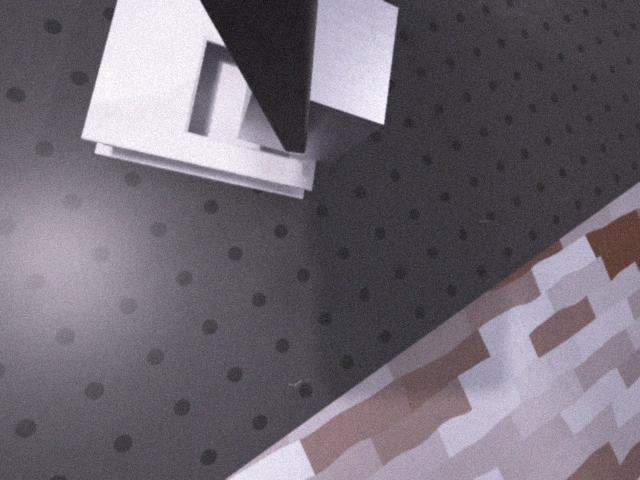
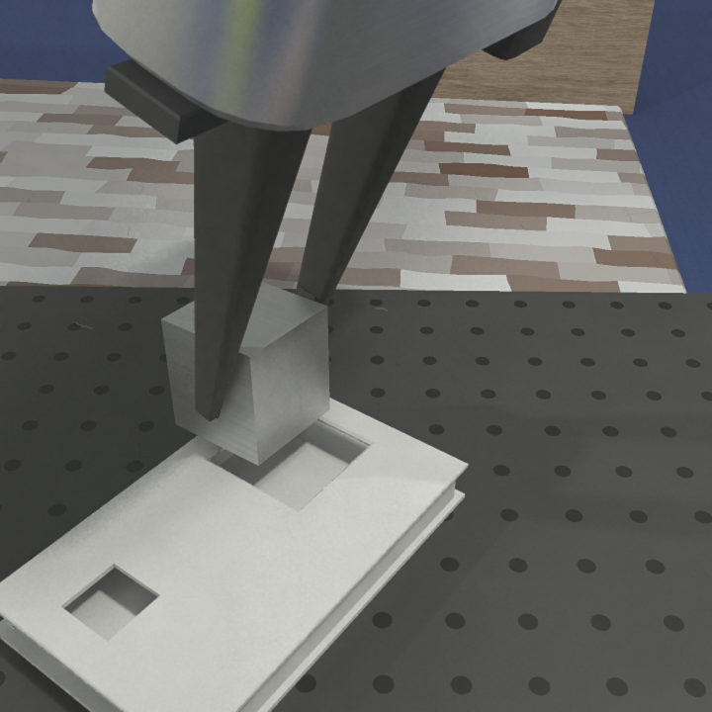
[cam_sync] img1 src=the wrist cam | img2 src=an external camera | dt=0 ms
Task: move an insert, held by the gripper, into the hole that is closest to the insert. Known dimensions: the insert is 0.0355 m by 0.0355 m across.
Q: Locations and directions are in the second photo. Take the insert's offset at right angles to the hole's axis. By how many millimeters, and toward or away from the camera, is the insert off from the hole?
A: 11.8 mm away from the camera.

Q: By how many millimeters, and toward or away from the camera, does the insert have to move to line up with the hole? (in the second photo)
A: 11.8 mm toward the camera.

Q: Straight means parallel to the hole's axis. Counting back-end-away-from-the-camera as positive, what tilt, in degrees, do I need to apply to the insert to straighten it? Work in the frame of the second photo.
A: -4 degrees

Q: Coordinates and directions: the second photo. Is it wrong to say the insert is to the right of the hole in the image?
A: Yes

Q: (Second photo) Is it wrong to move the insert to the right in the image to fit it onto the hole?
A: No

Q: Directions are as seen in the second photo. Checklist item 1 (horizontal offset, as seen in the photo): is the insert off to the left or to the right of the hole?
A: Left
